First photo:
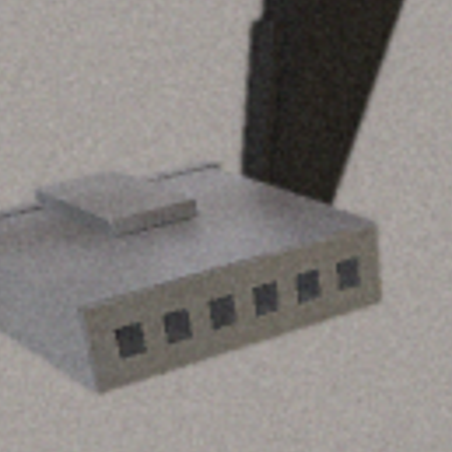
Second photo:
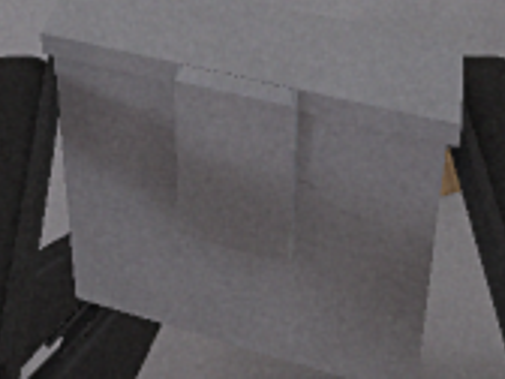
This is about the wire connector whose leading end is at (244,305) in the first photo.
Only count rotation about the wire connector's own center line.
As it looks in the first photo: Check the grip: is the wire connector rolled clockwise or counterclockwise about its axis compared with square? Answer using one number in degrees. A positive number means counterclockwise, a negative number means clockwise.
16
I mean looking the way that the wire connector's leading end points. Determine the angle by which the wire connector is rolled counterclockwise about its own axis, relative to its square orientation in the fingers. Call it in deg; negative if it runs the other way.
-16
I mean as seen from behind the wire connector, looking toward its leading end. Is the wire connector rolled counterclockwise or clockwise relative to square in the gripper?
clockwise
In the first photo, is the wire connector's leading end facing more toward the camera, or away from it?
toward
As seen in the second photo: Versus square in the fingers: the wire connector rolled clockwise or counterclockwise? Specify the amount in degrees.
16° clockwise
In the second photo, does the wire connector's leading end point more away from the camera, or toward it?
away
